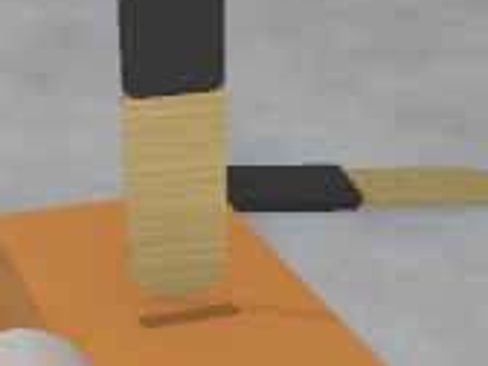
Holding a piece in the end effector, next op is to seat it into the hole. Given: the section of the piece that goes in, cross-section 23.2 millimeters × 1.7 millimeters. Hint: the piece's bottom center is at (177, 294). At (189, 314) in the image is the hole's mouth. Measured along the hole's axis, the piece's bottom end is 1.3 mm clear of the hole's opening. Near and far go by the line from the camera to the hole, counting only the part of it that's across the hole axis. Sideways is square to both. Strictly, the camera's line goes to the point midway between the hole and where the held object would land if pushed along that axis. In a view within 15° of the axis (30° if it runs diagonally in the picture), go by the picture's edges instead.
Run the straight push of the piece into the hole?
Not yet. Tilt the piece's tail end 10 degrees right and 2 degrees towards the camera, pivoting on its bottom. Roll it 20 degrees counterclockwise, as seen from its tail end. Shift the piece 3.7 mm right and 5.6 mm towards the camera. Then slide it straight in.
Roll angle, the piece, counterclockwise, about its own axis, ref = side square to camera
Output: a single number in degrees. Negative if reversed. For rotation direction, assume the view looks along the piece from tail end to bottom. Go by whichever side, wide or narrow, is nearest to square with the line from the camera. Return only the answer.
7
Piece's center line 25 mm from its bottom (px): (175, 206)
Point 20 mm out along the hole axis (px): (203, 248)
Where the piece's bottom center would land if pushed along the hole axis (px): (177, 298)
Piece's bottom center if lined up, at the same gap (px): (190, 310)
